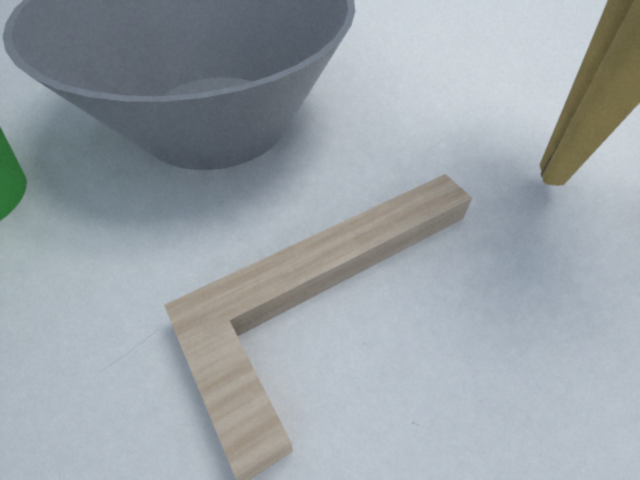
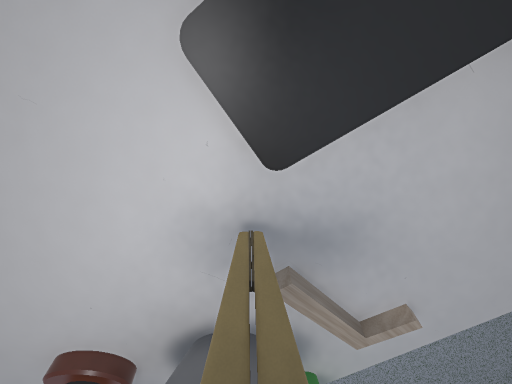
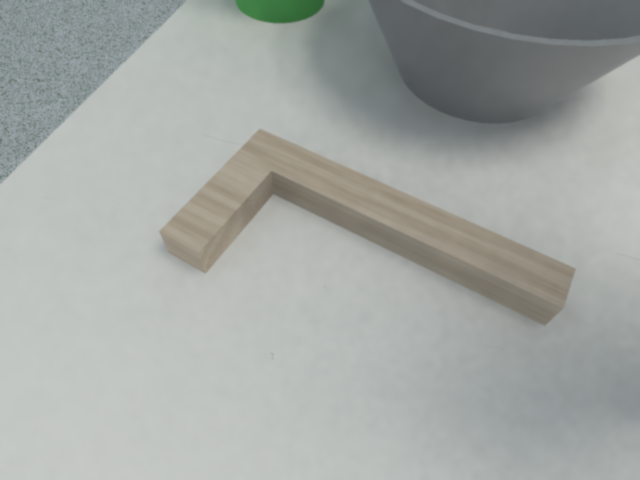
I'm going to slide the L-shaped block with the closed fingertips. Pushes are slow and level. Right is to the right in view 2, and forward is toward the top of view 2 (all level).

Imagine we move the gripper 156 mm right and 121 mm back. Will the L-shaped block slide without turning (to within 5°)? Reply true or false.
false

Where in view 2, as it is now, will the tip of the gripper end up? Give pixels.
[415, 322]

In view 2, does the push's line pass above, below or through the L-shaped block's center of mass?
Above it
